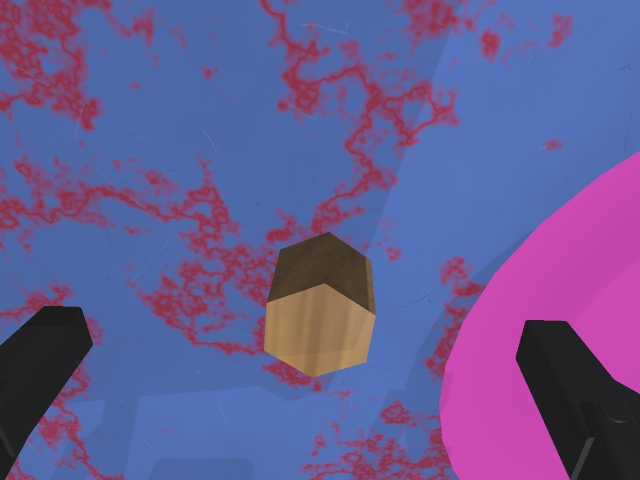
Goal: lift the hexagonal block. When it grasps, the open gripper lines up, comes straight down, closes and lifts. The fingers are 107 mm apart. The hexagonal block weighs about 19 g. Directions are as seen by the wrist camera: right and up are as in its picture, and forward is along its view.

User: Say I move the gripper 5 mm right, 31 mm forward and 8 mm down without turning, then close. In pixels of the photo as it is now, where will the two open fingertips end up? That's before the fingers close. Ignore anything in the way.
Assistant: (152, 334) and (492, 344)

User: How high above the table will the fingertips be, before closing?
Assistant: 33 mm

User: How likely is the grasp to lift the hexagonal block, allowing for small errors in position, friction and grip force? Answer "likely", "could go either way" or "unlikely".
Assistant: could go either way

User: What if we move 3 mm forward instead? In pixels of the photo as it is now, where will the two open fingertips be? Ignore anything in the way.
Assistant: (93, 325) and (515, 338)

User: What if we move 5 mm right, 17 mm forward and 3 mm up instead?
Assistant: (137, 304) and (512, 314)

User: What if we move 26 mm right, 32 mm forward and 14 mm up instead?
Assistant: (219, 263) and (558, 271)

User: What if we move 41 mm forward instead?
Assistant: (147, 304) and (466, 313)

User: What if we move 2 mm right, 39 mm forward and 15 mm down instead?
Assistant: (152, 348) and (475, 359)
